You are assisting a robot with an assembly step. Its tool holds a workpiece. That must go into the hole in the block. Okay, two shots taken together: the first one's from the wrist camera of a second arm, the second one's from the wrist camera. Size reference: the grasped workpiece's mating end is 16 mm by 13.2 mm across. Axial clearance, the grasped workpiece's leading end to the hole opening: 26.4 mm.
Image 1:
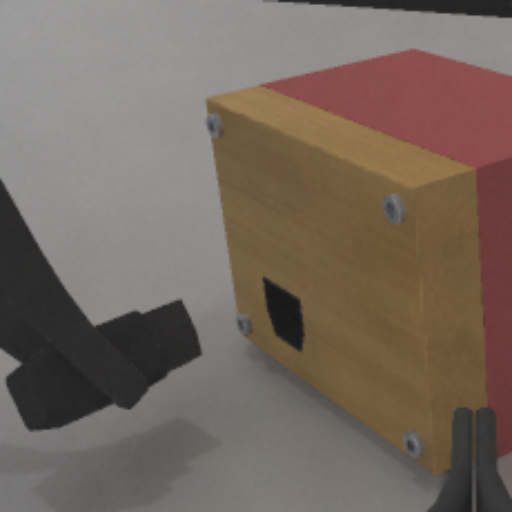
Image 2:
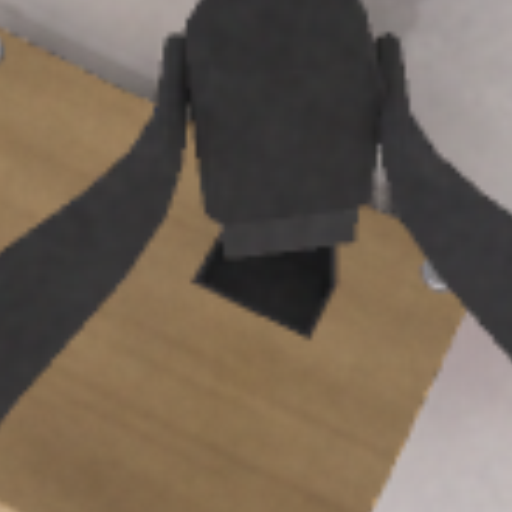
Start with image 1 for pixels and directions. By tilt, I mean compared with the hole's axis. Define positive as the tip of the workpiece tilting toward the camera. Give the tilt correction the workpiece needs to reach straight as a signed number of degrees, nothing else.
7
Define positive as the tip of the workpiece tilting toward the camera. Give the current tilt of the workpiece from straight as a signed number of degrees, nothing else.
-7
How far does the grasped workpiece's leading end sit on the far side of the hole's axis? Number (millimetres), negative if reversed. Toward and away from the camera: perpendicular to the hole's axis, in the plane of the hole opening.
-2.2
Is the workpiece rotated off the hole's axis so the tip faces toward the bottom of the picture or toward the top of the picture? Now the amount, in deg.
up, 3°
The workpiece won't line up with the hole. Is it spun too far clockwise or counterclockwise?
It's spun 34° too far counterclockwise.
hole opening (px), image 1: (284, 315)
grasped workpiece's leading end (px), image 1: (180, 333)
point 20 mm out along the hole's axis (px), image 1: (209, 342)
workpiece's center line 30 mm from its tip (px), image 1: (58, 385)
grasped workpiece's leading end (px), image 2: (282, 206)
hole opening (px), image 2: (273, 267)
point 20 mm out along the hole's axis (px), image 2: (291, 201)
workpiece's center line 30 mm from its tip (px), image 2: (282, 63)
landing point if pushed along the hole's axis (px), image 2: (259, 293)
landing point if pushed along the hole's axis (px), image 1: (282, 298)
